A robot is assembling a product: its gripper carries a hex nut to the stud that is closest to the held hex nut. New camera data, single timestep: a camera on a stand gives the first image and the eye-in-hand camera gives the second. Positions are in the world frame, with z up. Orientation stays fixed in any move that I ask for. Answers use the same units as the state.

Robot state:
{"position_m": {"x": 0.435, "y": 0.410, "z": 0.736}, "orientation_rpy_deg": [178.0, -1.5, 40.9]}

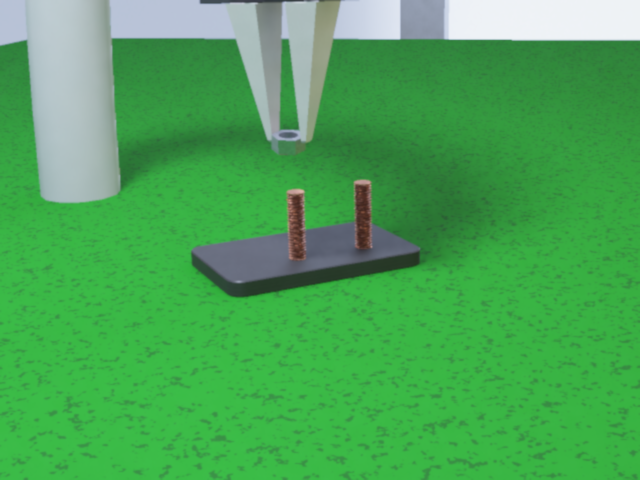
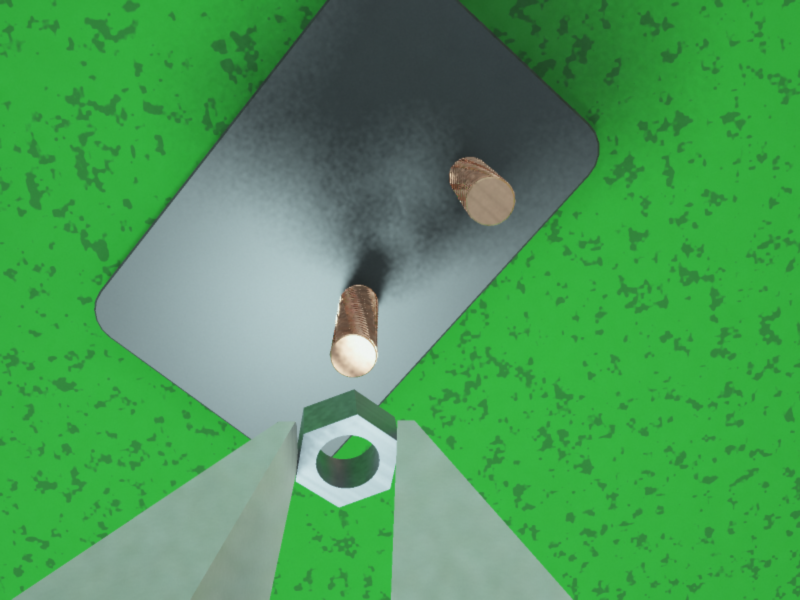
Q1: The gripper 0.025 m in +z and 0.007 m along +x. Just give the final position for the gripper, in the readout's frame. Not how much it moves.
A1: {"x": 0.442, "y": 0.410, "z": 0.761}
